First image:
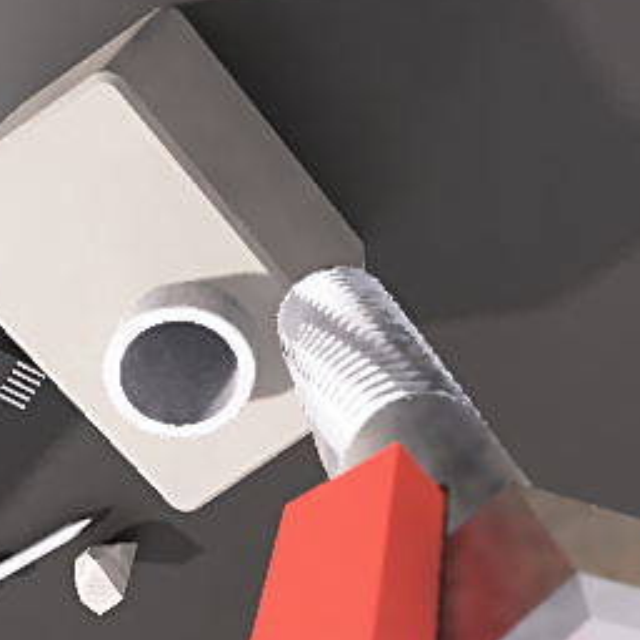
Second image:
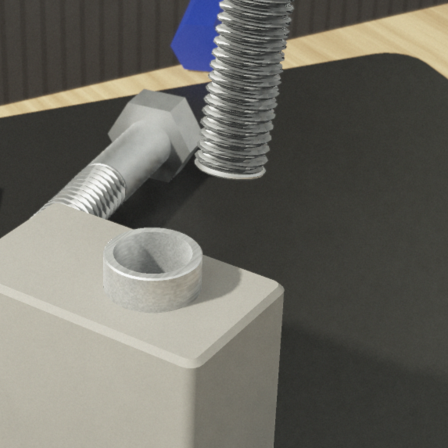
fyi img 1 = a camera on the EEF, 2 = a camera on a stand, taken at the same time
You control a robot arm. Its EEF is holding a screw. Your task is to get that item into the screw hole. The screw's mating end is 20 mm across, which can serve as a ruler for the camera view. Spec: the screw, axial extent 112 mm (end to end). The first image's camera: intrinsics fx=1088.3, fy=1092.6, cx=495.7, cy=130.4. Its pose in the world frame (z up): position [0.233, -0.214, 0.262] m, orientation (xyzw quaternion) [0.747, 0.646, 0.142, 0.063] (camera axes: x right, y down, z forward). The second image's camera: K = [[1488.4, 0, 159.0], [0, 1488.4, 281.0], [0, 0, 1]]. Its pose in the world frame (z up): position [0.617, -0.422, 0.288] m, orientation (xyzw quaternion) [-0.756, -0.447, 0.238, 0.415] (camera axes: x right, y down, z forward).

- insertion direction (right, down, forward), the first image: [-0.13, -0.28, 0.95]
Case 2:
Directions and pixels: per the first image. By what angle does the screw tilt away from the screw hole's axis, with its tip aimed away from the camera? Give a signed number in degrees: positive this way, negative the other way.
+9
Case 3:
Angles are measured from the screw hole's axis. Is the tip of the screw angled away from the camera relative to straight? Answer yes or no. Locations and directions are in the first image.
yes
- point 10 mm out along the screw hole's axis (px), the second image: (153, 219)
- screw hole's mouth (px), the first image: (179, 373)
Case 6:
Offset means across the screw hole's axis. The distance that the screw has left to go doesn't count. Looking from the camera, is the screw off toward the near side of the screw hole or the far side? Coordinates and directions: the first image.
Near side
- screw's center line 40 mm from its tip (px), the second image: (253, 25)
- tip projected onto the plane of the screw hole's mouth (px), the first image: (335, 290)
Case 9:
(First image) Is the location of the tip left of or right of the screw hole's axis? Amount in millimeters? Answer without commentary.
right, 25 mm
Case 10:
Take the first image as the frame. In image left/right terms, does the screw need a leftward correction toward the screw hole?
Yes
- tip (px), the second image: (229, 168)
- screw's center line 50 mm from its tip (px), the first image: (404, 446)
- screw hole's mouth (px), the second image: (152, 252)
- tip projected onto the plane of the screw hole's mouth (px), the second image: (227, 207)
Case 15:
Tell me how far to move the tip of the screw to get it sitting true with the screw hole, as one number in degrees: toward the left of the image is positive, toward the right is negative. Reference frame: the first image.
-9°
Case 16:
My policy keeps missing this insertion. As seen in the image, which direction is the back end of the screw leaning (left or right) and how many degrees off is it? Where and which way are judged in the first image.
Right, 9 degrees
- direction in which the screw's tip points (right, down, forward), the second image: [-0.14, 0.91, 0.38]
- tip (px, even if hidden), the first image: (334, 320)
